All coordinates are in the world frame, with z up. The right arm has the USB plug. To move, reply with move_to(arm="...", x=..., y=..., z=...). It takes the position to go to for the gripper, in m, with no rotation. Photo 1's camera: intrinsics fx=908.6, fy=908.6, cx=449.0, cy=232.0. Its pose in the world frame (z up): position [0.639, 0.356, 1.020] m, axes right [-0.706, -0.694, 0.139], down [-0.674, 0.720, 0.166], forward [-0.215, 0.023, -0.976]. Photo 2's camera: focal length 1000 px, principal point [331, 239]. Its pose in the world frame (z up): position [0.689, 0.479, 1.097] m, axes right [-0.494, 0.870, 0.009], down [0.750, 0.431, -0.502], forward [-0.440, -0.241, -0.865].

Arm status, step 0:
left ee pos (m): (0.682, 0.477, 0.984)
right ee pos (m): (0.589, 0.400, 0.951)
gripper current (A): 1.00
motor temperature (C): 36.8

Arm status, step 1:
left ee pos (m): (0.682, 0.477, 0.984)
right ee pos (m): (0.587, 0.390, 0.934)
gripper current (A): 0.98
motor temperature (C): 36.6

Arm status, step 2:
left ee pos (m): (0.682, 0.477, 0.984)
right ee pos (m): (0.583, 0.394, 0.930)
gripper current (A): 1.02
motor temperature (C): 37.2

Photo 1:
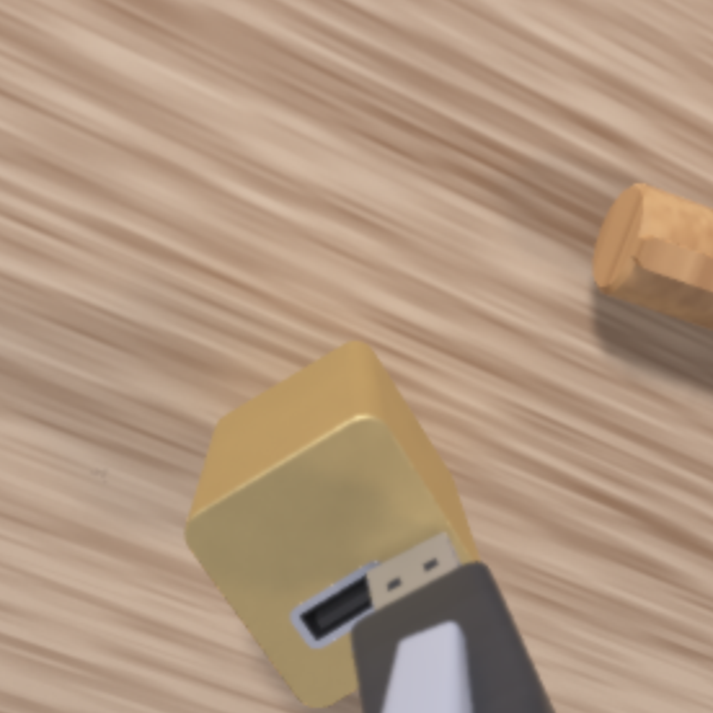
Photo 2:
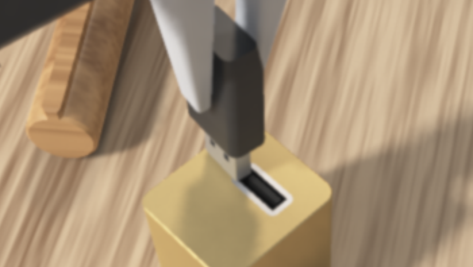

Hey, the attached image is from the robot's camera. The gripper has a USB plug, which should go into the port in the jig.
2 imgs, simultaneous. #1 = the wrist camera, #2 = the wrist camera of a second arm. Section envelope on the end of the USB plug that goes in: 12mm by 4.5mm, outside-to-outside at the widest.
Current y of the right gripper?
0.394 m

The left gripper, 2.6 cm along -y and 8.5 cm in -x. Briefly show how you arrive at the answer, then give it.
Now at (0.682, 0.477, 0.984)
Move by (-0.085, -0.026, 0.000)
x: 0.682 - 0.085 = 0.597
y: 0.477 - 0.026 = 0.451
z: 0.984 + 0.000 = 0.984
So: move_to(arm="left", x=0.597, y=0.451, z=0.984)
